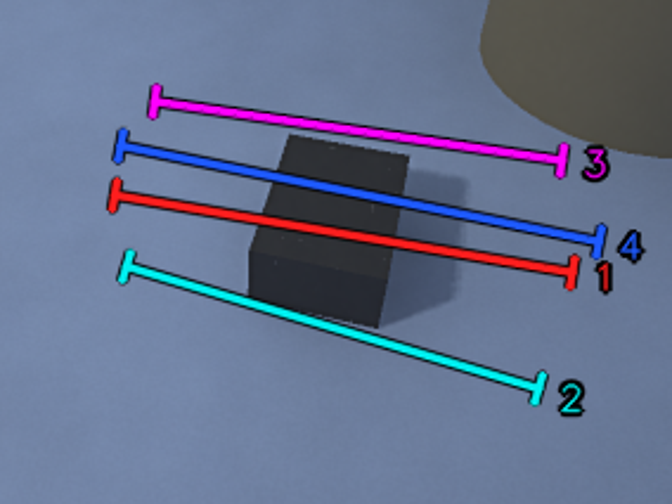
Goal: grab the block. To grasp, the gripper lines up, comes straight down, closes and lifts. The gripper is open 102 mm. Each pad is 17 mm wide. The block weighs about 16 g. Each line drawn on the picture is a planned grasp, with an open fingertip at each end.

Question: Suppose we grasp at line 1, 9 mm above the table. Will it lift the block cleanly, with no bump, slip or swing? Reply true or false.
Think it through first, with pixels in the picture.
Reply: Open fingertips: [114, 195] and [572, 272]
Way in: clear.
The fingers overlap it by 8 mm from their tips.
Width at the pads: 28 mm
Once gripped, the pads press on it head-on.
Weight: about 16 g
Center of mass: [330, 225], 2 mm horizontally from the middle of where it's gripped
The pads can hold that.
Answer: true
